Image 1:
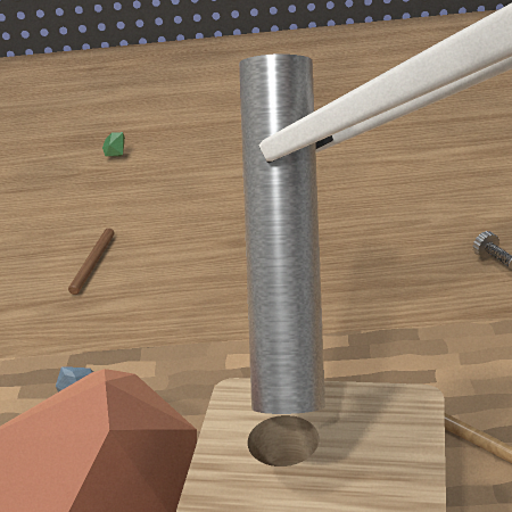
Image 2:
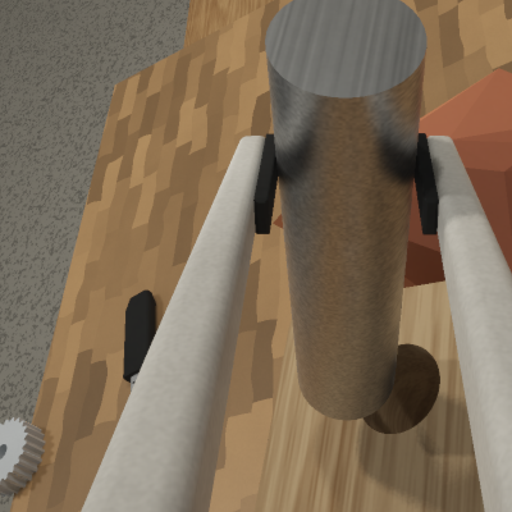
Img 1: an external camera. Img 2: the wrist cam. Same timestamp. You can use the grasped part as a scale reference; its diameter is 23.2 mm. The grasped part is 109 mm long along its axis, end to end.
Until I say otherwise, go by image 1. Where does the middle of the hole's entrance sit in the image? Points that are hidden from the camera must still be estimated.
(283, 440)

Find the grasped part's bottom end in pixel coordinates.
(288, 407)

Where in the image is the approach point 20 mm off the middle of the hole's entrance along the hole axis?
(278, 393)

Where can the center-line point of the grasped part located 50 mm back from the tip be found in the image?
(282, 247)

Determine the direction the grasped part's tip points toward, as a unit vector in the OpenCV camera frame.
[0.04, 1.00, -0.01]

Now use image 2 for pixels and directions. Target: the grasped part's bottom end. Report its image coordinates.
(346, 373)

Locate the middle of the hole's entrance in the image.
(397, 387)

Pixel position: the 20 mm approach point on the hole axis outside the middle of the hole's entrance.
(356, 353)

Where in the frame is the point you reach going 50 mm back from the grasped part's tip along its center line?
(345, 259)

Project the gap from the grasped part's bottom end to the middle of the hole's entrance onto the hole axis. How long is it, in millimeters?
17.7 mm

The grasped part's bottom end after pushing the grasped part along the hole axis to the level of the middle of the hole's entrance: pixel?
(383, 402)

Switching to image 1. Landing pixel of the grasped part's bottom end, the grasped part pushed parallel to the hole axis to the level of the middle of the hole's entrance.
(292, 448)

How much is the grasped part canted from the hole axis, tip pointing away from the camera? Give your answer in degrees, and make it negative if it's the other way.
-32

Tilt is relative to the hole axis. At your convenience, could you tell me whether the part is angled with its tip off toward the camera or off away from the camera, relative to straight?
Toward

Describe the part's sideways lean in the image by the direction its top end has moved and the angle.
Right, 4°

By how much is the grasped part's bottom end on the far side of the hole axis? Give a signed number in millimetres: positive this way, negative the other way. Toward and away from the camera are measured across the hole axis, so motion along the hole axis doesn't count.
-4.3
